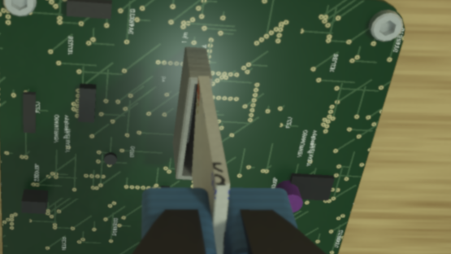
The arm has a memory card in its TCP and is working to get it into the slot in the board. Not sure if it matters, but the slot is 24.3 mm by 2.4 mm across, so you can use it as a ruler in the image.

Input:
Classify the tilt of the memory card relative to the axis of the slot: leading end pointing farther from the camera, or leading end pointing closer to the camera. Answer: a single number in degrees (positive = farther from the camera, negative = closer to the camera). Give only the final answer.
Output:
0
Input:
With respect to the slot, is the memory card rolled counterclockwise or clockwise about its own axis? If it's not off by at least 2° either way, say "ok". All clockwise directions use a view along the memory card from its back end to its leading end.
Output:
Counterclockwise
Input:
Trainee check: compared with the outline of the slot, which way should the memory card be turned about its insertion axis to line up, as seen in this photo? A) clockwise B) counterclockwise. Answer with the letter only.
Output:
A
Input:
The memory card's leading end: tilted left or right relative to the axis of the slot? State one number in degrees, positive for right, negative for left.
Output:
0
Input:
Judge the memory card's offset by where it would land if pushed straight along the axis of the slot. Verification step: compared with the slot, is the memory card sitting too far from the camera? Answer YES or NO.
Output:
NO
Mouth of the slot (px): (193,132)
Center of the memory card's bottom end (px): (199,127)
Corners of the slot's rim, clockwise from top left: (194,83), (206,84), (192,176), (181,175)
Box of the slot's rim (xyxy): [181, 83, 206, 176]
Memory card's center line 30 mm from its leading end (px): (216,235)
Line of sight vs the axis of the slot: 36°
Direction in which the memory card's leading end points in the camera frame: [-0.01, -0.48, 0.88]
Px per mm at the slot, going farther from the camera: 3.8
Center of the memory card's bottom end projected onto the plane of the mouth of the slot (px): (196,104)
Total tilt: 0°
